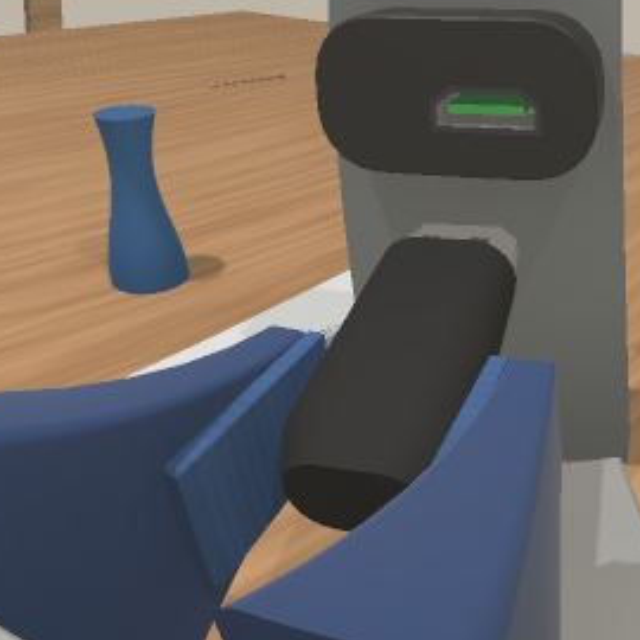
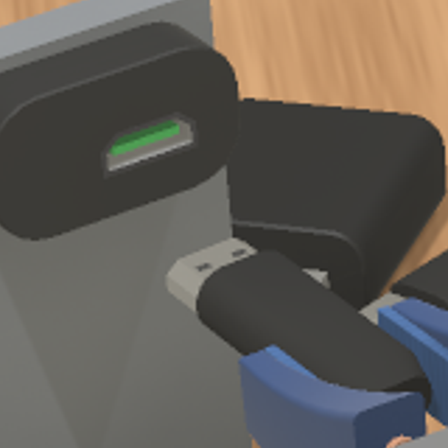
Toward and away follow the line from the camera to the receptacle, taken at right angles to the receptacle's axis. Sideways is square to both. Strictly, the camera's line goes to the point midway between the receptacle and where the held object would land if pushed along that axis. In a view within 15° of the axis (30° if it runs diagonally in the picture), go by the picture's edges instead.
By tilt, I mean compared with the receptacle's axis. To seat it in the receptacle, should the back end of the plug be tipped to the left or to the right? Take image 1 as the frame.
left
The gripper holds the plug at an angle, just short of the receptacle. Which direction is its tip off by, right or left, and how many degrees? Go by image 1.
Left, 3 degrees
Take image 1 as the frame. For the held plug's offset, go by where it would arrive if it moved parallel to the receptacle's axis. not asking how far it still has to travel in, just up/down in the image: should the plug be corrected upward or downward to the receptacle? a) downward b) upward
b
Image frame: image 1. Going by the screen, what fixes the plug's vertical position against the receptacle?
Bring it higher
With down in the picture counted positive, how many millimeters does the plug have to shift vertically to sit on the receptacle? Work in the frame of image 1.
-14 mm
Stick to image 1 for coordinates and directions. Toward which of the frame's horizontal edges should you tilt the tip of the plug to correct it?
Toward the bottom edge
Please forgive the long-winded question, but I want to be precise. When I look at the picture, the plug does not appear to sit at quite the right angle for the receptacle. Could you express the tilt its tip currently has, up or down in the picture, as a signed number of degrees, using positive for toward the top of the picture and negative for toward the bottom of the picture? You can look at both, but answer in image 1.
+4°
